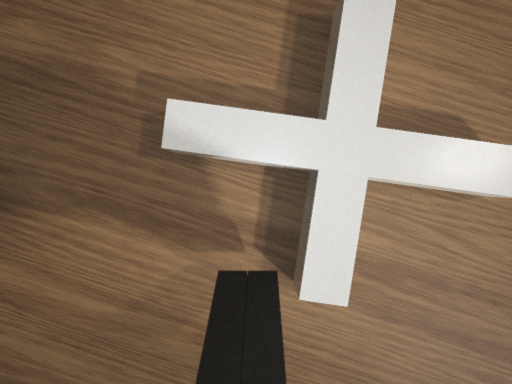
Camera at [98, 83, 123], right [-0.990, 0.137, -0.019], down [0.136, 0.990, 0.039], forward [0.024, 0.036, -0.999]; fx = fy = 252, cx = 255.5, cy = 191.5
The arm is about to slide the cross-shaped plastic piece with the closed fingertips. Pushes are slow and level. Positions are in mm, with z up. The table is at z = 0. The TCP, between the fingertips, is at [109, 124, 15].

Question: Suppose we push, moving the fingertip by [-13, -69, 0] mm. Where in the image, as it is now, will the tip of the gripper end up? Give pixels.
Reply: [256, 115]

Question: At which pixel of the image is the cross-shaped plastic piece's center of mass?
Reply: [339, 151]

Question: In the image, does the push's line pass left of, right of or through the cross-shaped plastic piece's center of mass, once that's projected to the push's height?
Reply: Left of it

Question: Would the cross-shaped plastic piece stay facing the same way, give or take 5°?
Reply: No.
